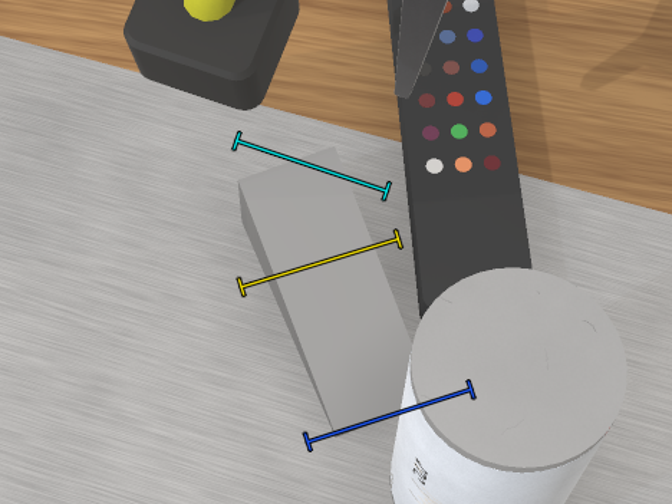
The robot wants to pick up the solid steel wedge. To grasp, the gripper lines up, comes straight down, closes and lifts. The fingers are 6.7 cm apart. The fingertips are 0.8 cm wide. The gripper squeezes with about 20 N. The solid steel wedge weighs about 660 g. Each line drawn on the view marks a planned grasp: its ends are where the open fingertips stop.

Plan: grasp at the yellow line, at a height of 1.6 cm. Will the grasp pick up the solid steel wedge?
Yes
